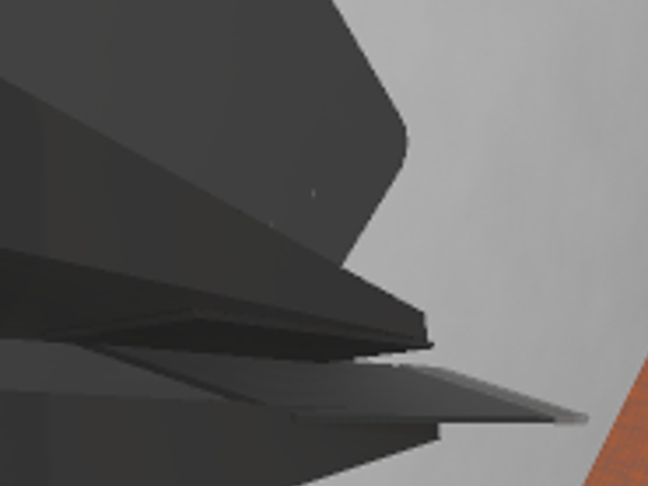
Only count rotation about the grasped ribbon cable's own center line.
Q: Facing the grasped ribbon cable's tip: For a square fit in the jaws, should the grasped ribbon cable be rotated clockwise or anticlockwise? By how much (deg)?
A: clockwise, 23°
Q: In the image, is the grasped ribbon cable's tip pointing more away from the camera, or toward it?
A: away
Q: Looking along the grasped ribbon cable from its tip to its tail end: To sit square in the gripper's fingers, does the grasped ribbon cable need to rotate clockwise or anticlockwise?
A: clockwise
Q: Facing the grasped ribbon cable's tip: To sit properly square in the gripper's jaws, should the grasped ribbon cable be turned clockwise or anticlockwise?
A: clockwise
